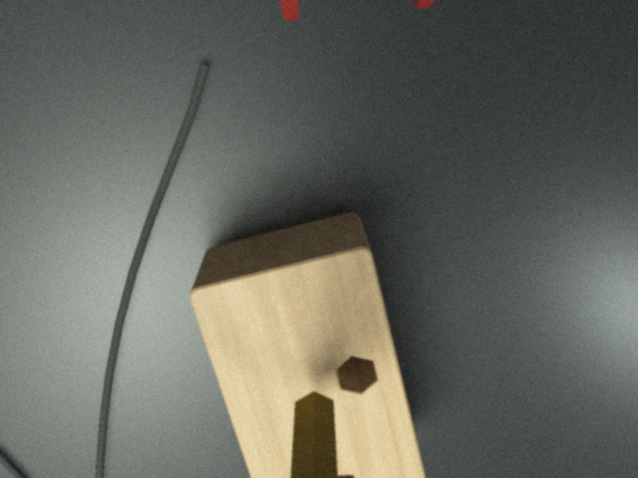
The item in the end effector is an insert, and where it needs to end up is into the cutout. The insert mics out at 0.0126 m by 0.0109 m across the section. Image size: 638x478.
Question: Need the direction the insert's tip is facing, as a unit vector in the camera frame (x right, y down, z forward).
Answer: [-0.01, -0.27, 0.96]
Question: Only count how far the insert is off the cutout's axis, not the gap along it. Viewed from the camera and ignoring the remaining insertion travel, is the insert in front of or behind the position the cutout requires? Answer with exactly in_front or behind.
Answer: behind
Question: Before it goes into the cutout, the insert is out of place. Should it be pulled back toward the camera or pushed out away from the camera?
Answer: Pulled back
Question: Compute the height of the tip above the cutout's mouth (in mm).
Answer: 12.4 mm
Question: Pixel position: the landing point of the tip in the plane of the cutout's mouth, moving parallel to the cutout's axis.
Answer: x=313, y=387
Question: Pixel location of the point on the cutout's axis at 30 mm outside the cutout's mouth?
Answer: x=367, y=435
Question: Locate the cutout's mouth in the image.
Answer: x=356, y=375
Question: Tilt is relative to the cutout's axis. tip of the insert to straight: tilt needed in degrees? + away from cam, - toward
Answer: -3.3°
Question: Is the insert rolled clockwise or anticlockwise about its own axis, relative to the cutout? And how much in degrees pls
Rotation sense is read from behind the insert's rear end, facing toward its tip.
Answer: Clockwise, 11.1°
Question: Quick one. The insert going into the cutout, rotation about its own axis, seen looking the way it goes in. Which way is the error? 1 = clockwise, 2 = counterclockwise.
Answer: 1
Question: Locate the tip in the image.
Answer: x=314, y=410
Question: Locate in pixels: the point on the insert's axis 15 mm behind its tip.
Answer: x=314, y=440
